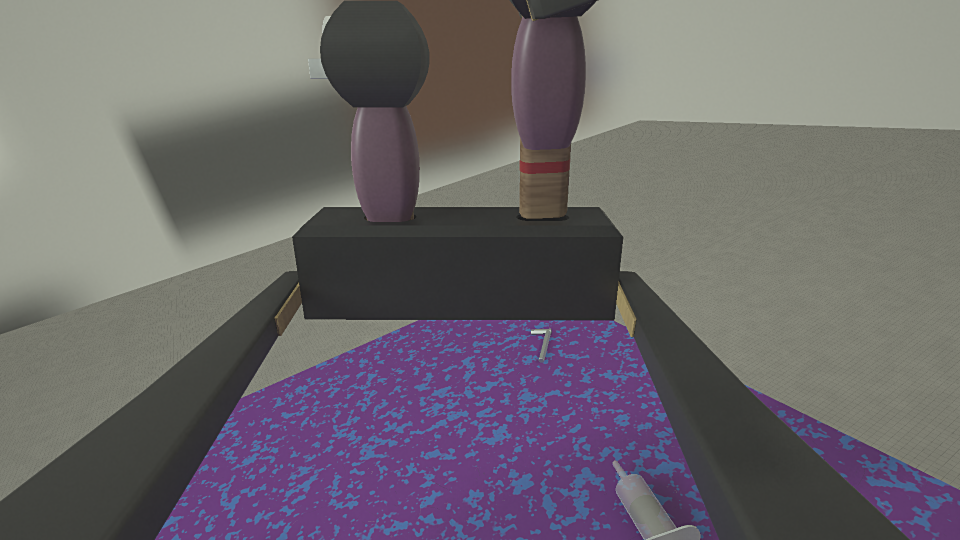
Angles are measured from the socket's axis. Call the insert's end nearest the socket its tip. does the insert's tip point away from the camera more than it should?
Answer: yes
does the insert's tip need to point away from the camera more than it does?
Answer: no
